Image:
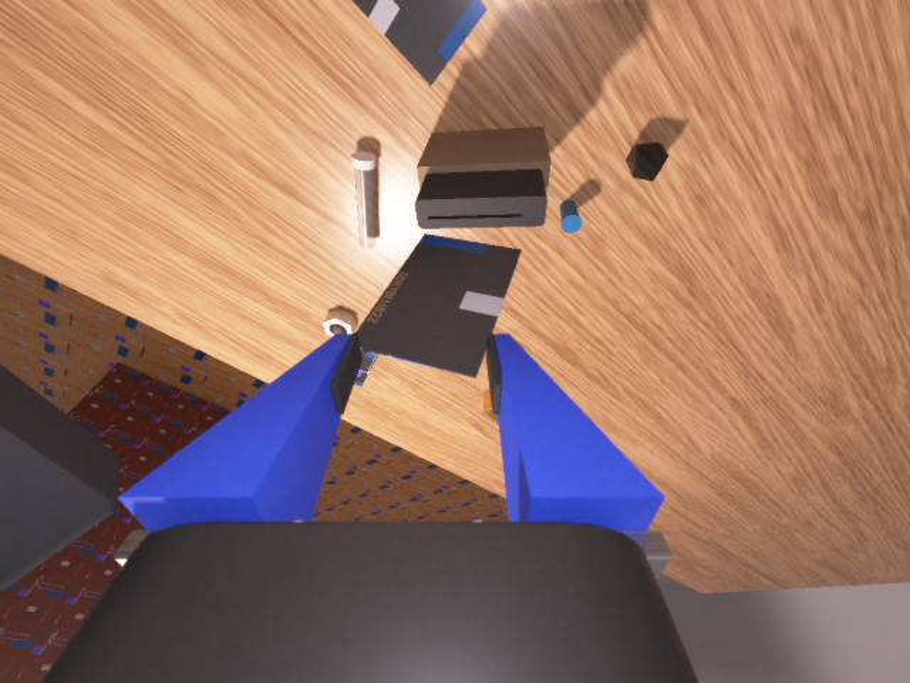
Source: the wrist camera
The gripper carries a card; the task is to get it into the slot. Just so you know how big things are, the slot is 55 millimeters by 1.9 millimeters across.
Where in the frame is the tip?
x=471, y=241
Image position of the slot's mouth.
x=474, y=216
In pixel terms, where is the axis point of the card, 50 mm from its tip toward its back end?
x=440, y=301
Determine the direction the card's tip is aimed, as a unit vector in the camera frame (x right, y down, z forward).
[0.31, -0.71, 0.63]
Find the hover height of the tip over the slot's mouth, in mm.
25 mm
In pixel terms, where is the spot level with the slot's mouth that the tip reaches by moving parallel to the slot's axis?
x=474, y=219
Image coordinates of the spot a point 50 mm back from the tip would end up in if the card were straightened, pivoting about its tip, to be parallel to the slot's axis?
x=464, y=302
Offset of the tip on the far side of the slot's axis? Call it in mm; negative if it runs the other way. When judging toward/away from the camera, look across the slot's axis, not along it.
2
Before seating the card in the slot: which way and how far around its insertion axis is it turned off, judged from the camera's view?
clockwise 4.0°
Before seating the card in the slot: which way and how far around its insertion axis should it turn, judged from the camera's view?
counterclockwise 4.0°
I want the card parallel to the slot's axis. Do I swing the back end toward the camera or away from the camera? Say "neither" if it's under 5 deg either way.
neither
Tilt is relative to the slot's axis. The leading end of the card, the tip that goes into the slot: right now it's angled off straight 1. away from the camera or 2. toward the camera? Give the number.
2
